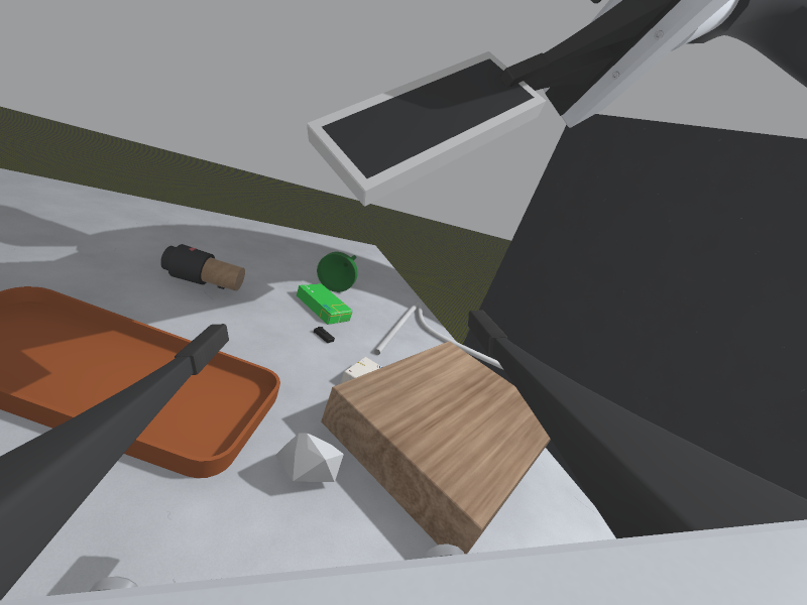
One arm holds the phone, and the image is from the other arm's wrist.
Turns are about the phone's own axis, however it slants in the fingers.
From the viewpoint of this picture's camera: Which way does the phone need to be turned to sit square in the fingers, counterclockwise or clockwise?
Clockwise

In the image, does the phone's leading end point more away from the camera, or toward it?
Toward

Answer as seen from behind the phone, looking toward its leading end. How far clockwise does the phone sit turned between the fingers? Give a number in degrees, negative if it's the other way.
+15

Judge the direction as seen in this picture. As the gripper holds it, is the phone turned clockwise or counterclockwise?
Counterclockwise

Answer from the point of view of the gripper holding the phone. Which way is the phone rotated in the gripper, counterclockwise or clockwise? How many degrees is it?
Clockwise, 15°
